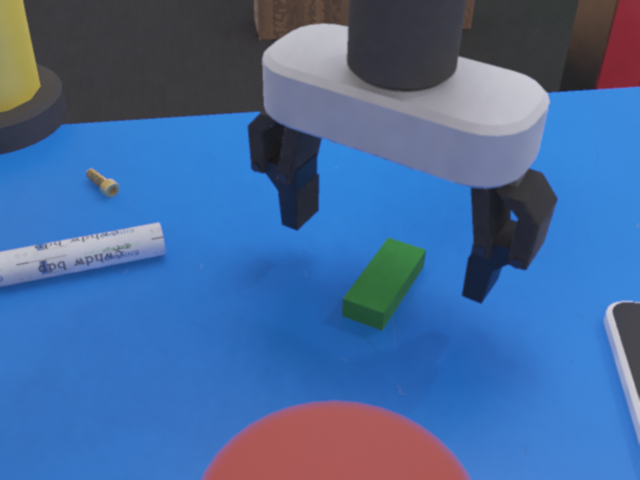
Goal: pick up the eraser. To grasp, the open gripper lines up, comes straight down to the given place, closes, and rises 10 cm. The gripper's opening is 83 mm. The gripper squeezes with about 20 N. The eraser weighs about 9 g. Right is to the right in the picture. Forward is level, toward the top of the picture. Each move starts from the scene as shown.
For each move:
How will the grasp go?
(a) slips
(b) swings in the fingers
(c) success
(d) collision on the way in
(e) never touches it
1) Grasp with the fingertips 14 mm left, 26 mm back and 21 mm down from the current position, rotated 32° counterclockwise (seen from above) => a
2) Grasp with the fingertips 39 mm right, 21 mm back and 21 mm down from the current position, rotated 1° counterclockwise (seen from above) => d
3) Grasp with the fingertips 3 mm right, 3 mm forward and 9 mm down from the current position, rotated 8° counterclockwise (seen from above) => e
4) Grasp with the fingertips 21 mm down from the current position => c
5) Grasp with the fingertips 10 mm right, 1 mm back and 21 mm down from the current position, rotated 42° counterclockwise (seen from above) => c
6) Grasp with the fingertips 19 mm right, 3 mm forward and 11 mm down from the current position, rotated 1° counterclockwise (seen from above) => e
